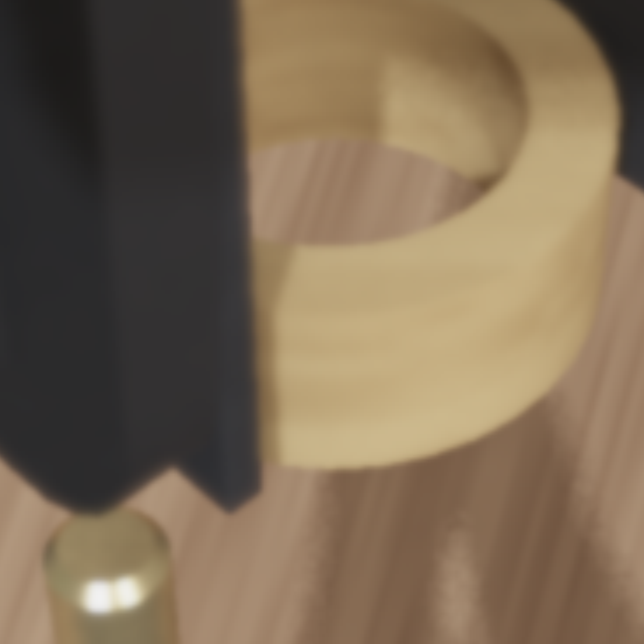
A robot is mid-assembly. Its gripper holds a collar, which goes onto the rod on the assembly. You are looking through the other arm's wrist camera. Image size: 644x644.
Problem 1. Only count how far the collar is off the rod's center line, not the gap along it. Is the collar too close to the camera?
No.
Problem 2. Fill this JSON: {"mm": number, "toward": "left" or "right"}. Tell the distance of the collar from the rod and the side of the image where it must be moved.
{"mm": 12.3, "toward": "left"}
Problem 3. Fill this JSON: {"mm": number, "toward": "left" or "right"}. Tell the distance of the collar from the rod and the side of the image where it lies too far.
{"mm": 12.3, "toward": "right"}
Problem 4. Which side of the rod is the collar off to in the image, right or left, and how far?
Right, 12.3 mm
